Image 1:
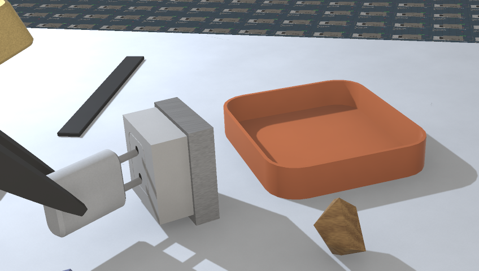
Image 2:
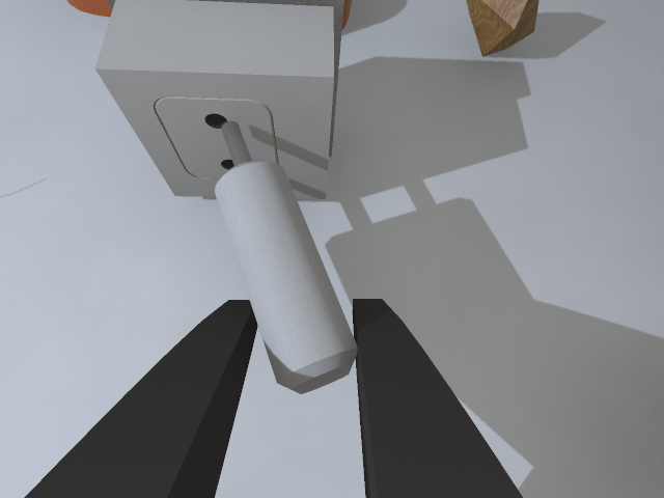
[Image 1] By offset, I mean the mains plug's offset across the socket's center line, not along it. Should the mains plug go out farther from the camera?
Yes

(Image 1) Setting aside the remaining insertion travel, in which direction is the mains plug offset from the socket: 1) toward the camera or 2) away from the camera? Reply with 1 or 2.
1

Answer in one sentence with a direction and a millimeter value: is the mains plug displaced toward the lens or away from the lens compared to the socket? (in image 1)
It is displaced 3.7 mm toward the lens.

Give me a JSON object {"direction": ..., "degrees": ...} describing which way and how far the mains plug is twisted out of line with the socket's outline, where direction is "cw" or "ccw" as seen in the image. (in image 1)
{"direction": "ccw", "degrees": 3}

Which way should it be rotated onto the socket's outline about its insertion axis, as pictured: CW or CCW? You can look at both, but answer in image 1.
CW

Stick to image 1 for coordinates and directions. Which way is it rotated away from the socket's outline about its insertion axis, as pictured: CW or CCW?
CCW

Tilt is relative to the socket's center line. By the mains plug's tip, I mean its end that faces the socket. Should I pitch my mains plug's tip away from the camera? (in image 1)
No.

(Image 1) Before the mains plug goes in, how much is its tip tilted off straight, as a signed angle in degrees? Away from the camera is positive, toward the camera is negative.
+19°

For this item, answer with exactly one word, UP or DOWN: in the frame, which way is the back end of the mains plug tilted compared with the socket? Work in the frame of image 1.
DOWN

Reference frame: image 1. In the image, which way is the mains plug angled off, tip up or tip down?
Tip up

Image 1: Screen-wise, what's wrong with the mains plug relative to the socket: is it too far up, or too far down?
It's too far down on the screen.

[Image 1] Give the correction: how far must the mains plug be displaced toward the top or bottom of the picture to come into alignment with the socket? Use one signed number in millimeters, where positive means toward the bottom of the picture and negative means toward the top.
-1.5 mm
